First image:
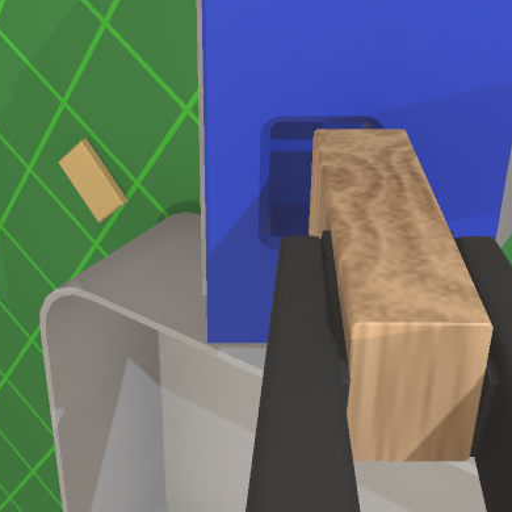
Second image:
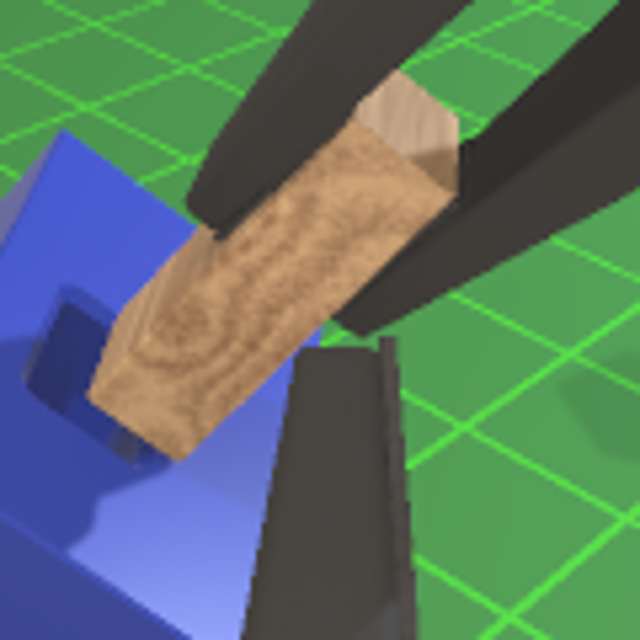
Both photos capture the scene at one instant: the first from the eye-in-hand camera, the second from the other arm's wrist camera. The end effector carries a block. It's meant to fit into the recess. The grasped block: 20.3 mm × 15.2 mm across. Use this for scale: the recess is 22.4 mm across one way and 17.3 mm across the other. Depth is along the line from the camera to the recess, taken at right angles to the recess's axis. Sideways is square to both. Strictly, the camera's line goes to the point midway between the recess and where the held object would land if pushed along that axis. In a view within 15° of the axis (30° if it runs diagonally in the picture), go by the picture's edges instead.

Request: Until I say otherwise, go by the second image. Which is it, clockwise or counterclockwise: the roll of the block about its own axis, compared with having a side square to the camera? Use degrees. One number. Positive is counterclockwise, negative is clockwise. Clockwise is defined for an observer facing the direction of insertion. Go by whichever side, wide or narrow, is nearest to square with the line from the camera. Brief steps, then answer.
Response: Across its leading end, its midline runs from [102, 354] to [193, 419]
Square to the camera, that would run from [107, 347] to [189, 427]
So it's rolled about 16° counterclockwise
=> 16

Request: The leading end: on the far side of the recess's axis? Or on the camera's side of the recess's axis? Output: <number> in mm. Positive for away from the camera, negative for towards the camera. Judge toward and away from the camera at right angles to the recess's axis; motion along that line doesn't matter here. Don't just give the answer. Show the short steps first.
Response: The second image: leading end at [148, 387], recess at [104, 372]
The first image: leading end at [355, 183], recess at [319, 186]
Let g be the gap along the axis, d the offset away from the second image's camera, and s the offset to the right in the second image
s ≈ 5.4 mm
In the second image it looks 2.5 mm out along the axis: 0.82 g + 0.57 d - 0.01 s = 2.5
In the first image it looks 0.8 mm out along the axis: 0.46 g - 0.79 d + 0.4 s = 0.8
Solving: g = 1.4 mm, d = 2.5 mm
=> 2.5

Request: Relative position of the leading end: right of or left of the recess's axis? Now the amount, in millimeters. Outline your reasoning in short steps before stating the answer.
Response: Leading end at [148, 387], recess at [104, 372]
Gap along the axis ≈ 1.3 mm
Pushed straight in, it lands at [142, 392]
Its miss has a component of 41.2 px right
Scale that way ≈ 7.56 px/mm
Offset = 41.2 / 7.56 = 5.4 mm
=> 5.4 mm right

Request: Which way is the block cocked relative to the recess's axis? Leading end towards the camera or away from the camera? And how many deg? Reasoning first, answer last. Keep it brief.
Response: If it were straight, the block would be seen about 56° from end-on
It's seen about 56° from end-on
Its rear end leans 56 - 56 = 0°
=> 0 degrees

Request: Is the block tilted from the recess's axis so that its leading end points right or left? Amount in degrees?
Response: 0 degrees

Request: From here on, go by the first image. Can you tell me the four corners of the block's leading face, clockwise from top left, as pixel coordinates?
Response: [313, 128], [406, 128], [395, 235], [308, 235]

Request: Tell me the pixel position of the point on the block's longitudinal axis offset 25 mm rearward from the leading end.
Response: [377, 263]

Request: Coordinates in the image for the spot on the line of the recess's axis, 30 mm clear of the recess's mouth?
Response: [338, 284]

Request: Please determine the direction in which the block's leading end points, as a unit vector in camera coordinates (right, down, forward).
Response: [0.01, -0.47, 0.88]

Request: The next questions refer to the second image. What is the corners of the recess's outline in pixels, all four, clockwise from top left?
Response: [70, 289], [171, 361], [140, 461], [30, 384]

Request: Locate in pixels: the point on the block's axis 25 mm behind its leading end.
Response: [263, 268]

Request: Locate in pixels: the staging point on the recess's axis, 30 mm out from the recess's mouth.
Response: [243, 226]

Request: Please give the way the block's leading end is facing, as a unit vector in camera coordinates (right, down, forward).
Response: [-0.62, 0.63, 0.48]

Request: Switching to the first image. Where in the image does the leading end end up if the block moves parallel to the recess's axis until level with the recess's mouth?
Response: [354, 180]

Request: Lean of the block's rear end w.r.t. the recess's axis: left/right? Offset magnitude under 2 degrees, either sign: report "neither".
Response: neither
